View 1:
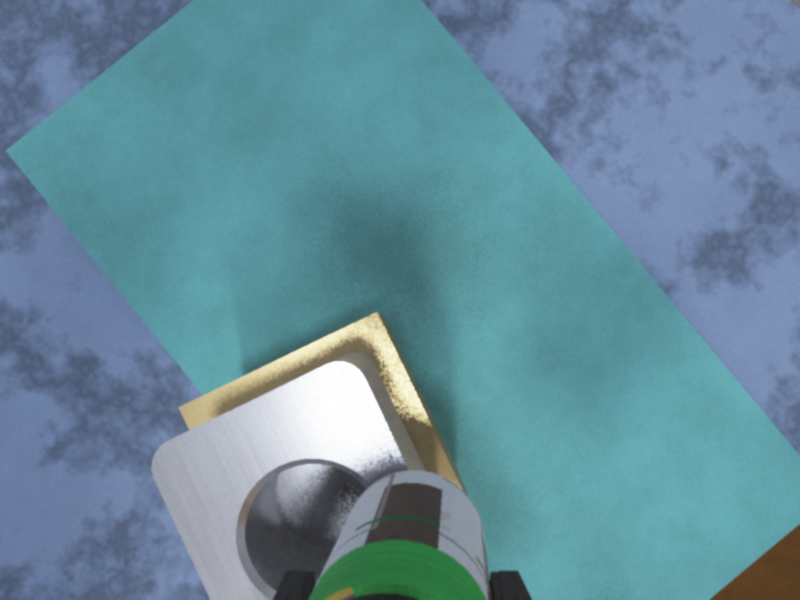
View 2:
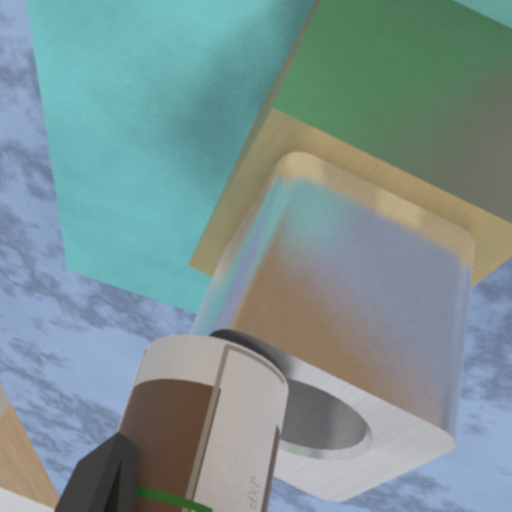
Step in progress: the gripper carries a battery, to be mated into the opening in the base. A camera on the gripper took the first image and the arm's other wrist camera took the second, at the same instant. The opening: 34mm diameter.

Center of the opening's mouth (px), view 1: (312, 535)
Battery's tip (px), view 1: (415, 538)
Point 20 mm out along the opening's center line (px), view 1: (299, 565)
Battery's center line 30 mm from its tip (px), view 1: (405, 596)
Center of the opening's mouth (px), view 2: (292, 419)
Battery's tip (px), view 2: (214, 374)
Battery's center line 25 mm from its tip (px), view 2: (185, 485)
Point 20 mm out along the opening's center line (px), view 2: (269, 500)
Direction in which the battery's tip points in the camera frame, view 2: [0.26, -0.74, 0.62]
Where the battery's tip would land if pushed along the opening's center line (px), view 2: (219, 360)
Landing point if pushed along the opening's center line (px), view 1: (414, 533)
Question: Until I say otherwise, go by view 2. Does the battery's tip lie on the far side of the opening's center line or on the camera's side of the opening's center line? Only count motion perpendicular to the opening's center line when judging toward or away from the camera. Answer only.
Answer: Camera's side
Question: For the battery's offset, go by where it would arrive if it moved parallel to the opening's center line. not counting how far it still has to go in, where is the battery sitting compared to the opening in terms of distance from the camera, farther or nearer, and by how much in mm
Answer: nearer, 15.4 mm
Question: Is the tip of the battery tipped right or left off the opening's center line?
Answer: Left
